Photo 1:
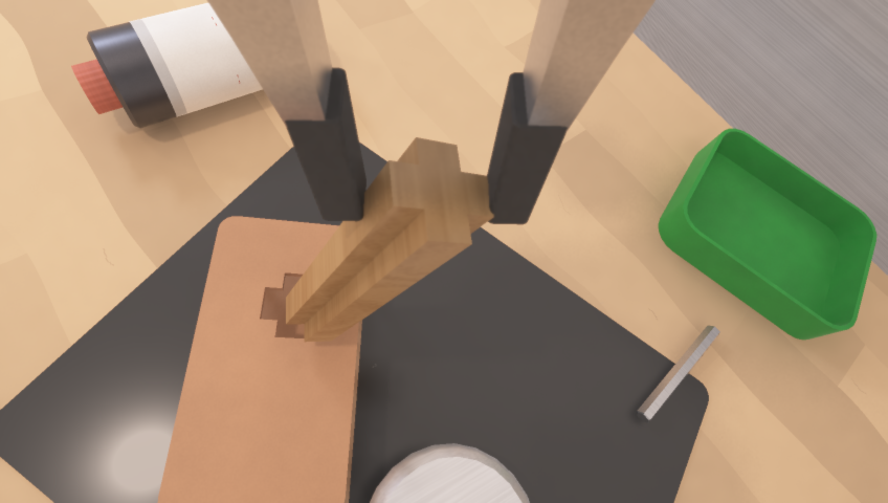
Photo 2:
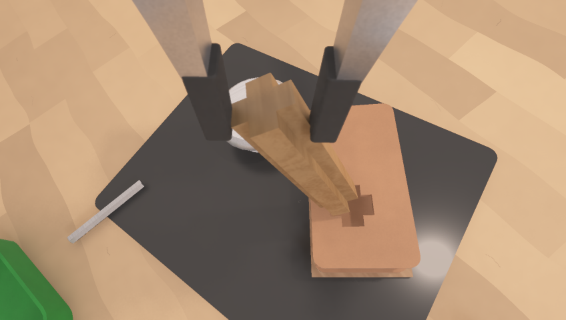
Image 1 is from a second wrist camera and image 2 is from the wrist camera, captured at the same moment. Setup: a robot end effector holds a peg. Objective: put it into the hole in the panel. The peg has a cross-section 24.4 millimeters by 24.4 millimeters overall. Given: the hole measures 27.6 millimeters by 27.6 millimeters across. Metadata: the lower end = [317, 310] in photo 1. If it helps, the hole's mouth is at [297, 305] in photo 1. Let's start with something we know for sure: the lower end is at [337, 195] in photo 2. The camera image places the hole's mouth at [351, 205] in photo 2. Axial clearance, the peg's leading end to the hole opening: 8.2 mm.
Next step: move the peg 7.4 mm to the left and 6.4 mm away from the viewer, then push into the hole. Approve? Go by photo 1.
Not yet. Swing the peg's back end 15 degrees to the left and 5 degrees away from the viewer, pivoting on its lower end. Turn it 8 degrees clockwise, as seen from its back end. Then make that move, and slide it straight in.
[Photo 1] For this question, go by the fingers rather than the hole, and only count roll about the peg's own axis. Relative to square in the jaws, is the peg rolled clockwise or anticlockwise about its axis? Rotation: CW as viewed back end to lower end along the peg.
anticlockwise
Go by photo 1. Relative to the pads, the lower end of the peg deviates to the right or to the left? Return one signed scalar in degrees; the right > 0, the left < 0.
-26
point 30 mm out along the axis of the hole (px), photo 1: [291, 280]
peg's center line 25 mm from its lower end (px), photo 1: [334, 293]
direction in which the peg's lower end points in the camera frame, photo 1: [-0.45, 0.36, 0.82]
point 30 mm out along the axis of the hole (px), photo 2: [355, 190]
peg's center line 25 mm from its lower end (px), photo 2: [326, 182]
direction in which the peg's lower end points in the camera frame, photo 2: [0.41, 0.41, 0.82]
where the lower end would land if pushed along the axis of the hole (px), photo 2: [336, 199]
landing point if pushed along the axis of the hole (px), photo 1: [317, 316]
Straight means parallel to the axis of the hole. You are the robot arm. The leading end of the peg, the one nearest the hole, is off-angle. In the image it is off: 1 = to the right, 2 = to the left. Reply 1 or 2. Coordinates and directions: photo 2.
1
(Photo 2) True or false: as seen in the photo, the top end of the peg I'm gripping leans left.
True
